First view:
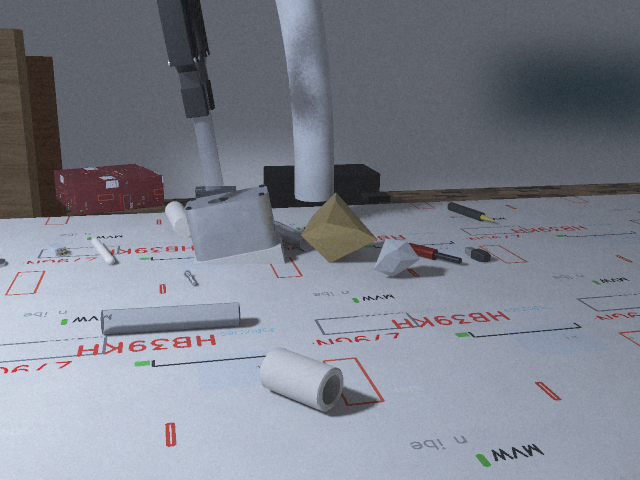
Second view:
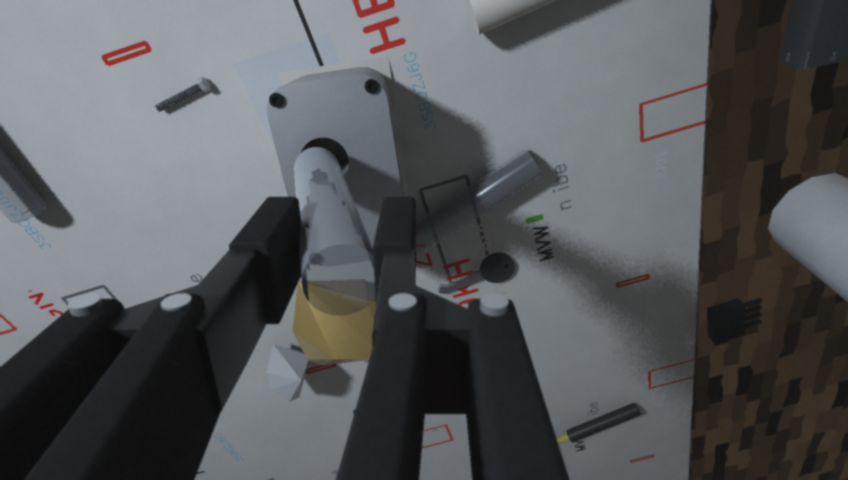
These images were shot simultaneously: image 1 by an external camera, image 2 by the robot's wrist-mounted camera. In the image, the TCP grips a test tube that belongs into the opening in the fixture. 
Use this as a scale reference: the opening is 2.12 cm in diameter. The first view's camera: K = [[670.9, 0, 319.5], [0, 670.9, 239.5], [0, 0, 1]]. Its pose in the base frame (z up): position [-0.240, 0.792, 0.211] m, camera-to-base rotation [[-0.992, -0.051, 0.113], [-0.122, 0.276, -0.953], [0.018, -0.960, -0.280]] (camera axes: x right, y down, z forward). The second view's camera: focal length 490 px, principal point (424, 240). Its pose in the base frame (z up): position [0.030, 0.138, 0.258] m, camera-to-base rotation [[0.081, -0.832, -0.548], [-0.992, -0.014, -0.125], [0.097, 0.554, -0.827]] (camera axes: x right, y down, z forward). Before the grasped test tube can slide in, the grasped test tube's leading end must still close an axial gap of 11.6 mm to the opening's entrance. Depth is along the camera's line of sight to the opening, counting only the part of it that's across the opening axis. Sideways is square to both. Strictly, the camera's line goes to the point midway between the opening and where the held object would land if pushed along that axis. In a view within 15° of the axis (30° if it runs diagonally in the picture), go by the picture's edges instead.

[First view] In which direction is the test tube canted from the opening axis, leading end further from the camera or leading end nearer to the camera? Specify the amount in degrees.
Nearer, 10 degrees

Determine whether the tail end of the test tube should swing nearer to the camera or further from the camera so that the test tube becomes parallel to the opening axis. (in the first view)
Nearer

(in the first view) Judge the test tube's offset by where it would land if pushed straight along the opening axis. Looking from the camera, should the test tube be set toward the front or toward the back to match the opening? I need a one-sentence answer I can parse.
It should be set toward the back.

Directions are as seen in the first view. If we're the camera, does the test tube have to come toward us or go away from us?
away from us

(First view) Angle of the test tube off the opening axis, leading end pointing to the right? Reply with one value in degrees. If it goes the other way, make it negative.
-3

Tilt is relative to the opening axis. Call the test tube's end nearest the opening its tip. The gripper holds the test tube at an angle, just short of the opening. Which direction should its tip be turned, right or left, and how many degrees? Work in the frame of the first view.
Right, 3 degrees
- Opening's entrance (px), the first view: (218, 200)
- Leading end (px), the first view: (215, 189)
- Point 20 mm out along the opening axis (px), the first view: (213, 181)
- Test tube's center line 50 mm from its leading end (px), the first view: (206, 139)
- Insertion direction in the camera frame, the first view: [0.18, 0.94, 0.29]
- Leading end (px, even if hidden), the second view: (316, 168)
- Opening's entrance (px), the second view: (324, 161)
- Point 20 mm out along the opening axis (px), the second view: (318, 173)
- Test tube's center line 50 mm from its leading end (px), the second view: (325, 207)
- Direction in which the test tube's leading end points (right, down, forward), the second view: [-0.25, -0.38, 0.89]
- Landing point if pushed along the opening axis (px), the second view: (320, 161)
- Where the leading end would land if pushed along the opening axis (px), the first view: (217, 200)

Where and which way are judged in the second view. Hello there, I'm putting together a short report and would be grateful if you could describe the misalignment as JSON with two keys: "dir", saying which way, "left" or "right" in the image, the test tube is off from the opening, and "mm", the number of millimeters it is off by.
{"dir": "left", "mm": 1.6}

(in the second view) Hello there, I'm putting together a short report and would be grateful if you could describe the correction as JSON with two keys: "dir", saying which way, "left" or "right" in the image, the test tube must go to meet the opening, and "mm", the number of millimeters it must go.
{"dir": "right", "mm": 1.6}
